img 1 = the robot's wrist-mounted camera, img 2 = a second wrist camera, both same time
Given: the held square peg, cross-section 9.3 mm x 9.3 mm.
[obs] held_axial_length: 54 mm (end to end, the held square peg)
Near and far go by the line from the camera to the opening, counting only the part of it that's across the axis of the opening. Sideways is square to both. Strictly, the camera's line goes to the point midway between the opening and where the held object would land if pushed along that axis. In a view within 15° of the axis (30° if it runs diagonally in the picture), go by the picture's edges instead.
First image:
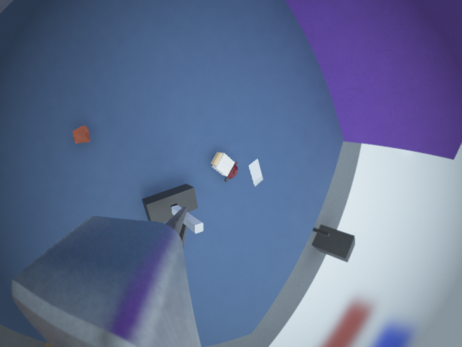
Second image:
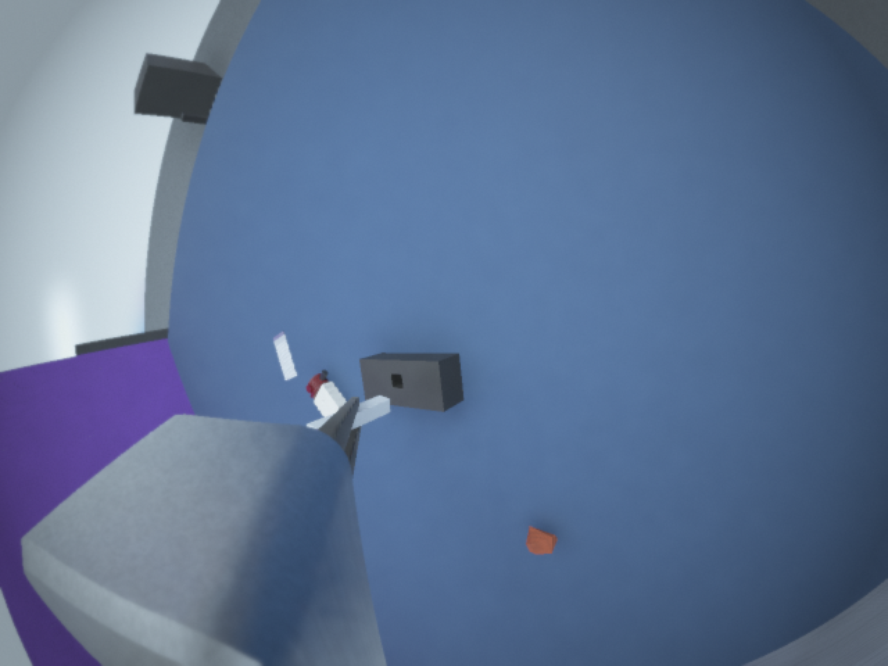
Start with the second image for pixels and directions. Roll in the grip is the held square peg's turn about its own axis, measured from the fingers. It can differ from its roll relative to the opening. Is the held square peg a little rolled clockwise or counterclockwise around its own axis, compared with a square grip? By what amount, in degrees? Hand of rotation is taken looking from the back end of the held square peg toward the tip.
Unclear from this view: somewhere between 7° clockwise and 26° counterclockwise. A closer look or another angle would help.
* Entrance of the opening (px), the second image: x=396, y=381
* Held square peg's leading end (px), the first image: x=175, y=209
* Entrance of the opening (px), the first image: x=174, y=207
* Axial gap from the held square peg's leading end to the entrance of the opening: 21.2 mm
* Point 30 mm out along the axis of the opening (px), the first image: x=185, y=215
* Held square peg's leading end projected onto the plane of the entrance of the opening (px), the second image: x=406, y=394
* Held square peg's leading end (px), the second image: x=384, y=403
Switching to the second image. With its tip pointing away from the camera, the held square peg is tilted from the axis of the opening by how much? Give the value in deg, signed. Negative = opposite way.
0
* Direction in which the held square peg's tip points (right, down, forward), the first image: [-0.65, -0.17, 0.74]
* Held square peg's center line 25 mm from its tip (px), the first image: x=184, y=217
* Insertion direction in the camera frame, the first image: [-0.65, -0.17, 0.74]
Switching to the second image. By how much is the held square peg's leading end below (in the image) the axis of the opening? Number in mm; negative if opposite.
10.3
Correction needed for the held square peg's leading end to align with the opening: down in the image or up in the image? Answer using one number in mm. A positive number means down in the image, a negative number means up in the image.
-10.3
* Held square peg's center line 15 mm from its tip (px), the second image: x=366, y=411
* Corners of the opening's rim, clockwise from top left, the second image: x=390, y=373, x=401, y=374, x=403, y=388, x=392, y=387
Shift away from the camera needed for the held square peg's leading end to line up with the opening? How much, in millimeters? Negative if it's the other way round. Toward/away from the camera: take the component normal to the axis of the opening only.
3.7
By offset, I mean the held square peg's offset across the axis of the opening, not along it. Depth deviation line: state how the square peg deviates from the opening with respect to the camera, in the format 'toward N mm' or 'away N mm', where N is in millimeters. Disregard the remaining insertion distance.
toward 3.7 mm
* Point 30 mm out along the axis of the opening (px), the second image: x=364, y=393
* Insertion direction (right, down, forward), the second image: [0.56, -0.15, 0.82]
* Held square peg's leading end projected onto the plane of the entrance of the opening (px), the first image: x=168, y=203
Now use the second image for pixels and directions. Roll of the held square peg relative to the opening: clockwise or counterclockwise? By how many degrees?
Unclear from this view: probably between 14° clockwise and 18° counterclockwise. A closer look or another angle would help.
